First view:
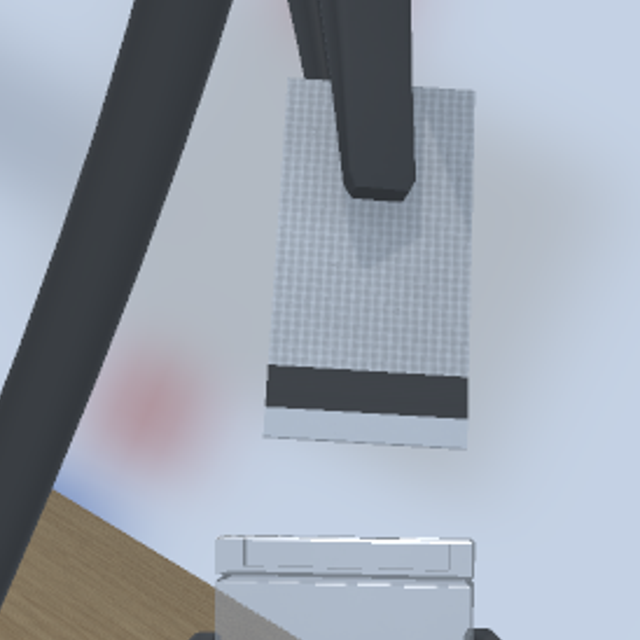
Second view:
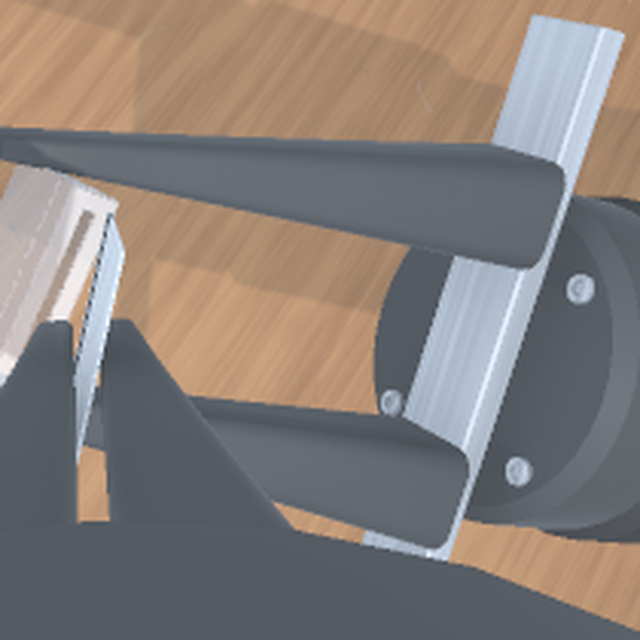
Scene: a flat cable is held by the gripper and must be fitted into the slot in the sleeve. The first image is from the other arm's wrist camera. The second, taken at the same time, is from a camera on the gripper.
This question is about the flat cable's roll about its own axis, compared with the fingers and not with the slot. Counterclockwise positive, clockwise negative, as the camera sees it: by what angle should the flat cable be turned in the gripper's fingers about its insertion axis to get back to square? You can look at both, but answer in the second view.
15°

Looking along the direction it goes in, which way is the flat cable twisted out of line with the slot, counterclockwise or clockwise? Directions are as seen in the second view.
It's twisted 11° counterclockwise out of line.

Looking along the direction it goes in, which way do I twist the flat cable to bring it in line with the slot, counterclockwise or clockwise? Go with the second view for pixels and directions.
Twist it 11° clockwise.

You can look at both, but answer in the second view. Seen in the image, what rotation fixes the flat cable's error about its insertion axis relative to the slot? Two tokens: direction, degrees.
clockwise 11

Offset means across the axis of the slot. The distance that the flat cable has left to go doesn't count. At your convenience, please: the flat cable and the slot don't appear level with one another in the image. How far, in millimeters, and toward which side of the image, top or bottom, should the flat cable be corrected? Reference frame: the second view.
Toward the bottom, 2 mm

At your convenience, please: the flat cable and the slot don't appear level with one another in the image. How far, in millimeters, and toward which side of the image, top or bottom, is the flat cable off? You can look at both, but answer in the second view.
Toward the top, 2 mm

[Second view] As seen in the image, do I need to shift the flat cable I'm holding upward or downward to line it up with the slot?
downward

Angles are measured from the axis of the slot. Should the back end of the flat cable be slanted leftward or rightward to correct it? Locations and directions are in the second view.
It should be slanted rightward.

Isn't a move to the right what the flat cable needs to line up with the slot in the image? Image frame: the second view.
No

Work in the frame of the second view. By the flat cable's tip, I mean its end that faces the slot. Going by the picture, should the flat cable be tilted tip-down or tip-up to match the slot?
tip-up
